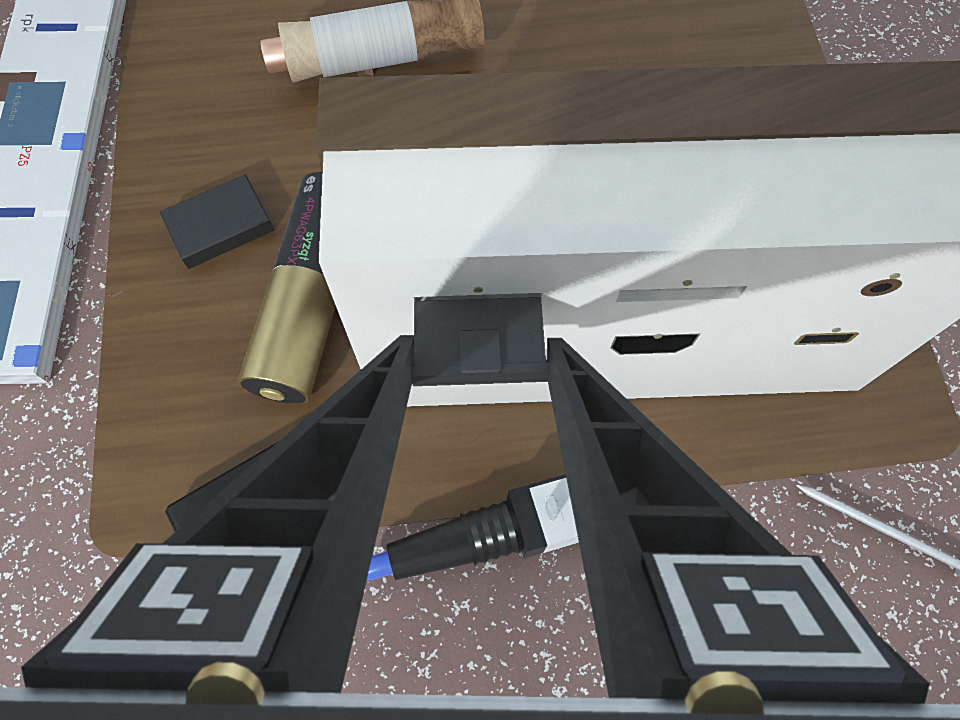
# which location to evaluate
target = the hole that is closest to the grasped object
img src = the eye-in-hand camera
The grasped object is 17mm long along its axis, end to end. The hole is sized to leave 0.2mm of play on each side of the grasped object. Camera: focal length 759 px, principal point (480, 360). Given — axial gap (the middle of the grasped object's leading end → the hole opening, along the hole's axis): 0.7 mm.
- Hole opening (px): (478, 300)
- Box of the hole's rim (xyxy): [413, 292, 542, 308]
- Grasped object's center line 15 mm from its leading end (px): (480, 368)
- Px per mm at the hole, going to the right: 4.6
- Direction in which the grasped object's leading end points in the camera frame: [-0.04, -0.93, 0.37]
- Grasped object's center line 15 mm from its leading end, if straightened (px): (480, 369)
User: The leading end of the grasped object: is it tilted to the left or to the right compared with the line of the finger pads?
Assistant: Left
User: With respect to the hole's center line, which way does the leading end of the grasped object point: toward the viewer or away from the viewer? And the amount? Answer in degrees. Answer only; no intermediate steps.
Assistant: 0°
